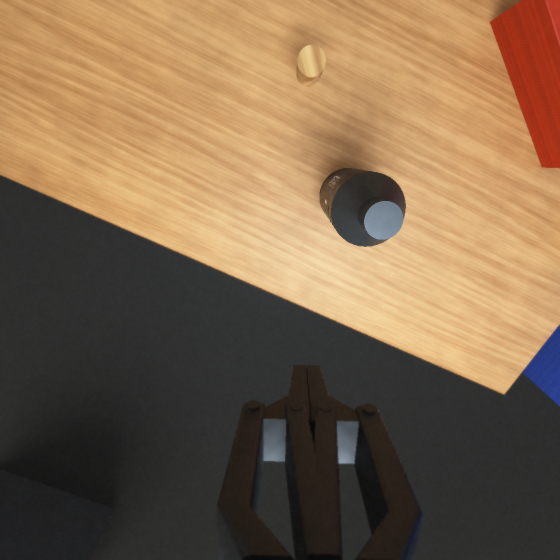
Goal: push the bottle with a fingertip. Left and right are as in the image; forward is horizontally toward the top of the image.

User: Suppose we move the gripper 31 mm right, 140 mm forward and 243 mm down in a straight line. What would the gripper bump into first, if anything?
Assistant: Nothing
